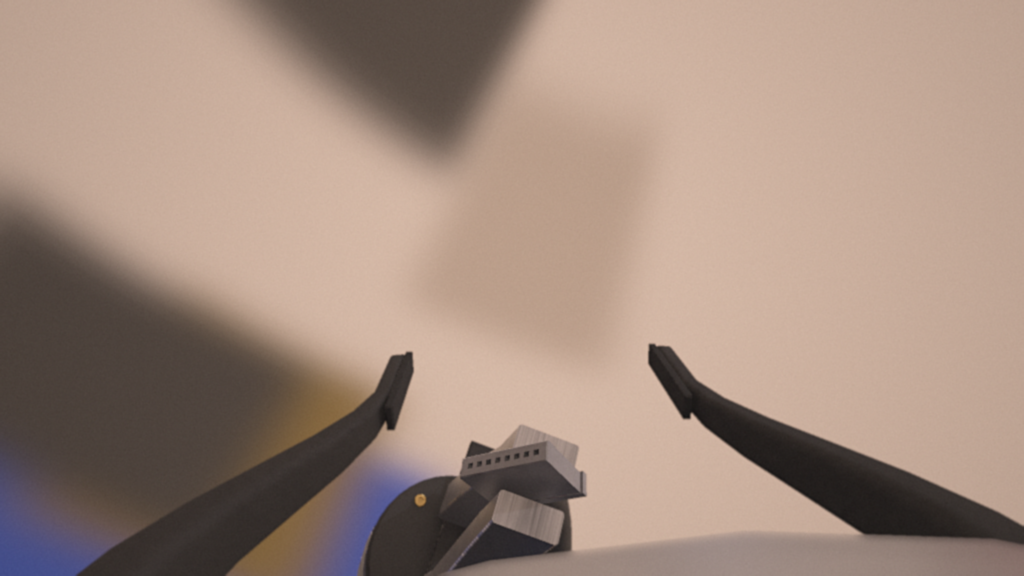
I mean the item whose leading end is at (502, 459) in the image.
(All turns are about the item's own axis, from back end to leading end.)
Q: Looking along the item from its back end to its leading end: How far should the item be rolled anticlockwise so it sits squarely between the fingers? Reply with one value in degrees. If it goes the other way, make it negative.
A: 13
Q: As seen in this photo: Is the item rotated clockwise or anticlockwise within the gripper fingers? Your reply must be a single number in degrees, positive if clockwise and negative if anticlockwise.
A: -13
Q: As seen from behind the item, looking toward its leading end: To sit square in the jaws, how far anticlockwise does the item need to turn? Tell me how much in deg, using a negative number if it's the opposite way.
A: 13
